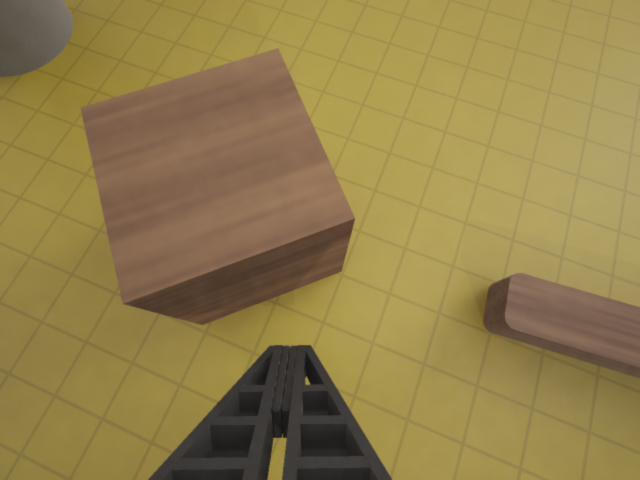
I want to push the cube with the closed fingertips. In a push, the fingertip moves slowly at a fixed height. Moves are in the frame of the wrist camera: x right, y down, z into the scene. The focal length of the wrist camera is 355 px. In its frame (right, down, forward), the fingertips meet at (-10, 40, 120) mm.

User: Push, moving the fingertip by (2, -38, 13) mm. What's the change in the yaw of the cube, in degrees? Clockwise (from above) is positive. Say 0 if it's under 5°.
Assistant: -17

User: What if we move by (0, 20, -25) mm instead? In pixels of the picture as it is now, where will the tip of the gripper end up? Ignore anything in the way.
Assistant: (282, 462)

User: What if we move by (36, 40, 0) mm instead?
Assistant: (398, 476)

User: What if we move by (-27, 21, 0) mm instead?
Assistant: (209, 418)

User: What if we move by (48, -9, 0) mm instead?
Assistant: (431, 329)
